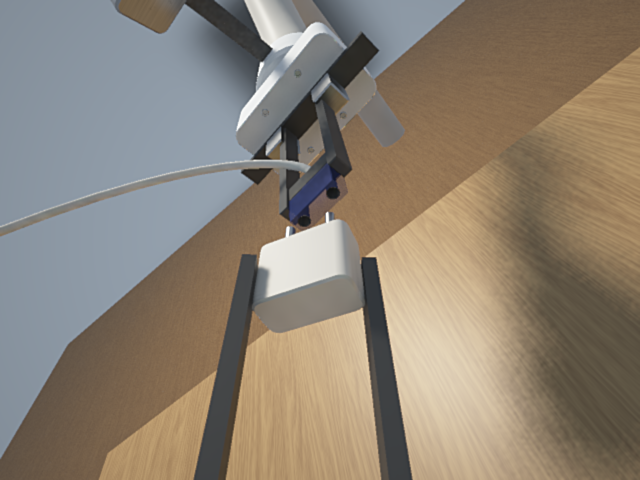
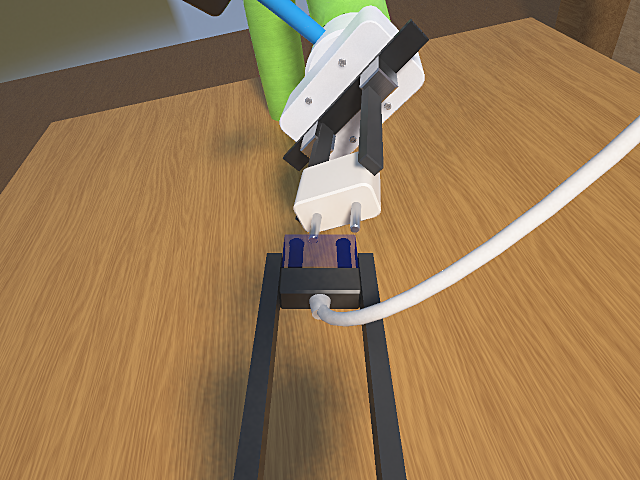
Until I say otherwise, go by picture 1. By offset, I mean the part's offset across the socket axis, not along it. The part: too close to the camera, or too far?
Too far
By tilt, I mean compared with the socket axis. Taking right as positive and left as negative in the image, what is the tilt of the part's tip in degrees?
4°
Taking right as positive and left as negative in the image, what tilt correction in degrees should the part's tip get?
-4°
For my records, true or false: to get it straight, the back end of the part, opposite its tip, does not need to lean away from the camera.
True
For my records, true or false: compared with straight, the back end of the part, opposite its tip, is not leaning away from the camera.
False
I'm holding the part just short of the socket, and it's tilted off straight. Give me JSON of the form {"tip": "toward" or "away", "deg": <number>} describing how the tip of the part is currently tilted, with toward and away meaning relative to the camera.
{"tip": "toward", "deg": 4}
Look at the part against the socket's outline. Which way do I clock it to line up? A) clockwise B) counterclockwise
B
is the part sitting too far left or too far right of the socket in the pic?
too far left
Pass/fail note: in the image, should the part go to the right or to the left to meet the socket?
To the right
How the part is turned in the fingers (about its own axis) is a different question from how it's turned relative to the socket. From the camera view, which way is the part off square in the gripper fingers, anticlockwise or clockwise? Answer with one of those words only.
anticlockwise
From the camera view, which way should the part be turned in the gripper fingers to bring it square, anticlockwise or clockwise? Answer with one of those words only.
clockwise
